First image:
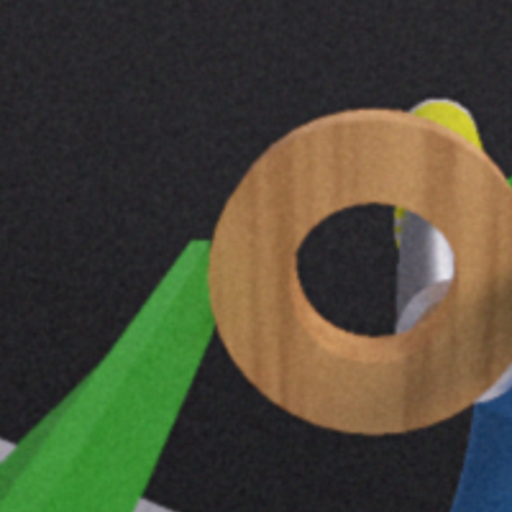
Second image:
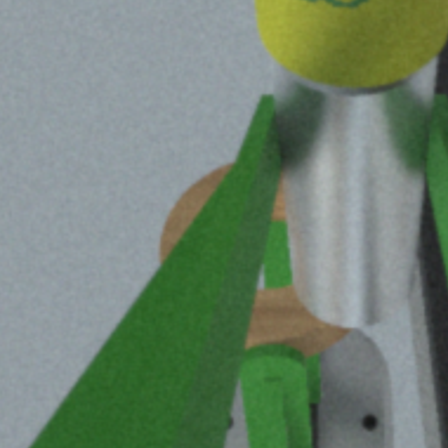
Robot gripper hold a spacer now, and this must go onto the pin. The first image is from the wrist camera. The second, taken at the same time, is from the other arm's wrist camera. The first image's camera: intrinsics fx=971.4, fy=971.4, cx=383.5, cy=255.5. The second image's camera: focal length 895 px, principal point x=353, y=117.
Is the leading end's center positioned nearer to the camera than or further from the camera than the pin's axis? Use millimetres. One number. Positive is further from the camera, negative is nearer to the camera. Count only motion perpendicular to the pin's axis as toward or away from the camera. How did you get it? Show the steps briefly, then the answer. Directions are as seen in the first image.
The first image: leading end at x=374, y=263, pin at x=465, y=346
The second image: leading end at x=270, y=239, pin at x=353, y=277
Let g be the gap along the axis, d the offset away from the first image's camera, and s the offset to the right in the first image
s ≈ -12.3 mm
In the first image it looks -12.3 mm out along the axis: 0.4 g + 0.91 d + 0.1 s = -12.3
In the second image it looks -7.0 mm out along the axis: 0.5 g + 0.04 d + 0.87 s = -7.0
Solving: g = 8.7 mm, d = -16.0 mm
Answer: -16.0

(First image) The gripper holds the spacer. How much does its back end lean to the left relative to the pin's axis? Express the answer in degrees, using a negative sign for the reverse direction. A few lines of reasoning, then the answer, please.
Leading end at x=374, y=263
10 mm back along its center line: x=373, y=288
If it were straight, that would be at x=371, y=289
The difference has a component of 2.2 px to the right
At about 8.12 px/mm, that's 2.2 / 8.12 = 0.3 mm
Its back end leans asin(0.3 / 10) = 2° that way, so its leading end points to the left
Answer: -2
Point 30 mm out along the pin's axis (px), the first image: x=478, y=449
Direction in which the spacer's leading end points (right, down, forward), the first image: [0.00, -0.29, 0.96]
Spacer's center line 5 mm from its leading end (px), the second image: x=272, y=254
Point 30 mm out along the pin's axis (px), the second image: x=353, y=355
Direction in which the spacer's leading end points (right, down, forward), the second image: [0.02, -0.66, -0.75]
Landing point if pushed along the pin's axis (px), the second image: x=267, y=213
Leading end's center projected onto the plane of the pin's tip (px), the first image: x=376, y=244
